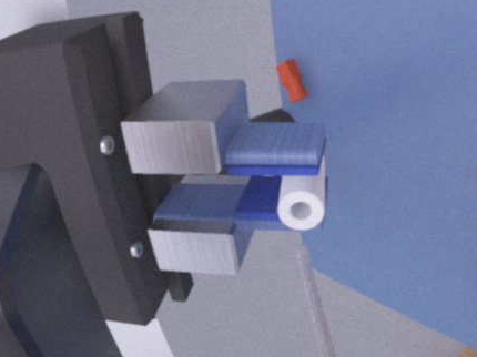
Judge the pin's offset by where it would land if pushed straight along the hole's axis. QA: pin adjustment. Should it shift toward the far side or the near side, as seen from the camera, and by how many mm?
Near side, 1.2 mm

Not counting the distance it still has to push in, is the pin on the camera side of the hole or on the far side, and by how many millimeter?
On the far side, 1.2 mm.

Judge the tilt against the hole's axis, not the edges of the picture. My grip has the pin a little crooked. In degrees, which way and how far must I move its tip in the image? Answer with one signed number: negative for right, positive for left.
-10.2°
